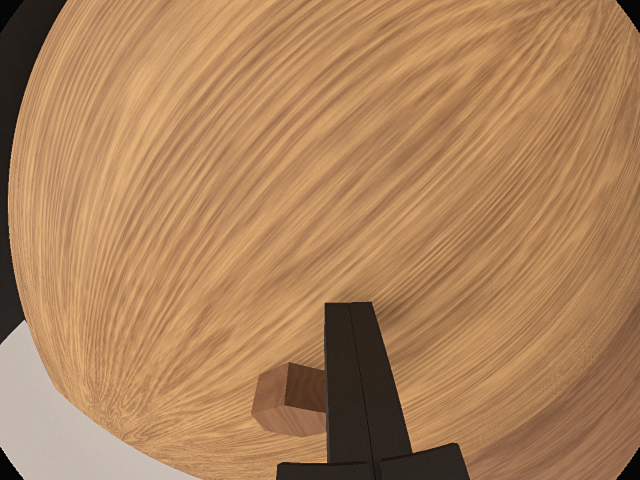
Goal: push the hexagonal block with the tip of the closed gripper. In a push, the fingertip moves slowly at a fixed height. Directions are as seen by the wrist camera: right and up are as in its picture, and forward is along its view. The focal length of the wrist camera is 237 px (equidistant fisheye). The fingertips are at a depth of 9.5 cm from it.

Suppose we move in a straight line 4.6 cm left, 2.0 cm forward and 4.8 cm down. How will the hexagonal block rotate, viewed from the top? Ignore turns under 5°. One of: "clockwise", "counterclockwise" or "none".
counterclockwise
